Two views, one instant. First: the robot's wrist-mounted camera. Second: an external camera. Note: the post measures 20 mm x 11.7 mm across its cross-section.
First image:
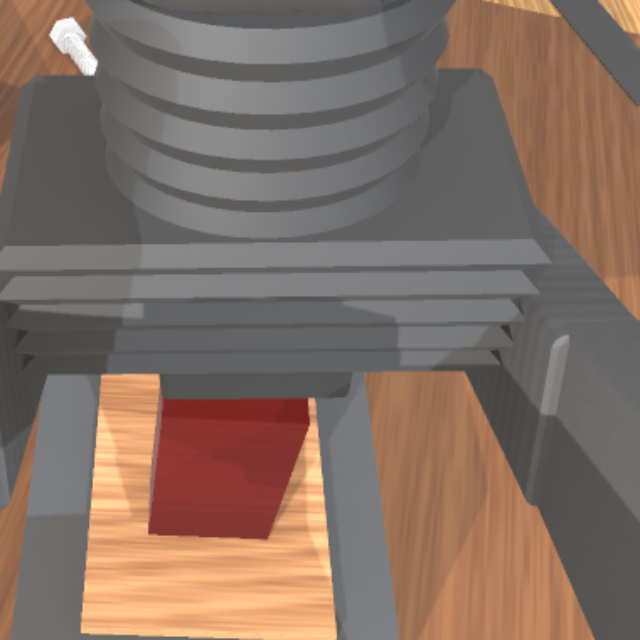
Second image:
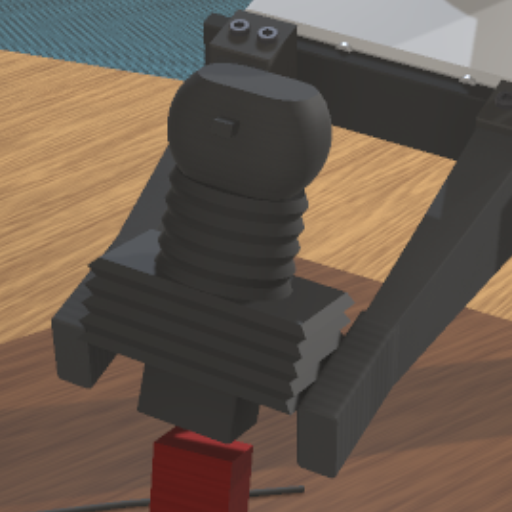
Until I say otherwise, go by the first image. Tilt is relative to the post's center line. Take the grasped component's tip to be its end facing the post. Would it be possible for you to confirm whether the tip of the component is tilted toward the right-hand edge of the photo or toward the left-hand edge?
It is tilted toward the right-hand edge.
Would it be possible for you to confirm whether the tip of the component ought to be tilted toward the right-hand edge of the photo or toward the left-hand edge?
It ought to be tilted toward the left-hand edge.
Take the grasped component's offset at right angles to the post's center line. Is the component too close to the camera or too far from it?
Too far
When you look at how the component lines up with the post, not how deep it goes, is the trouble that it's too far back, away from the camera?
Yes
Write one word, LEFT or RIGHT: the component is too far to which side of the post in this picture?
RIGHT
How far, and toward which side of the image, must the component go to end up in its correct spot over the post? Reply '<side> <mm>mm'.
left 1mm
